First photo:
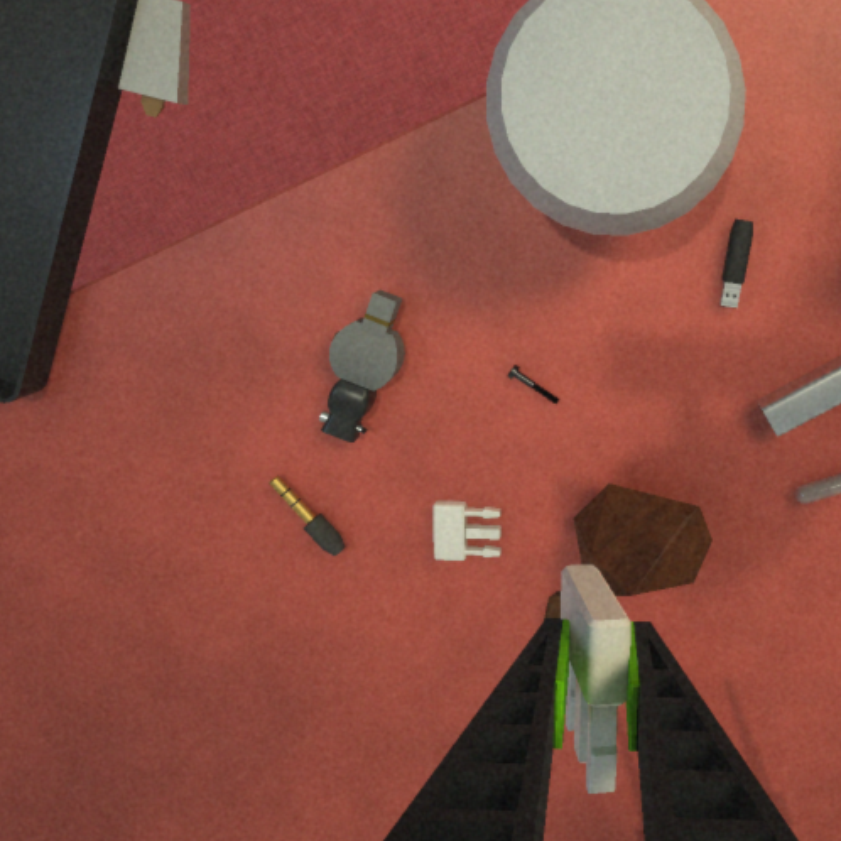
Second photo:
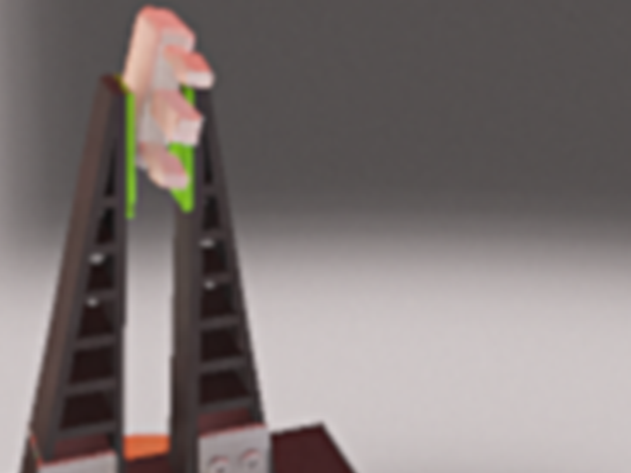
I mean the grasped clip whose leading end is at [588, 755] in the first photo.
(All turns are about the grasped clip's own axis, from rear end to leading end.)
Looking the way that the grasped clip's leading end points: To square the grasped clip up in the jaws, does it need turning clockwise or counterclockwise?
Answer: clockwise

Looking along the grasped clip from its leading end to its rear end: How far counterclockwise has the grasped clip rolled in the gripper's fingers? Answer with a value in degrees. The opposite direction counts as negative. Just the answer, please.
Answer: -12.7

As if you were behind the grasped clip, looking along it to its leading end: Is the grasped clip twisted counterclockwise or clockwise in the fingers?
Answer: counterclockwise
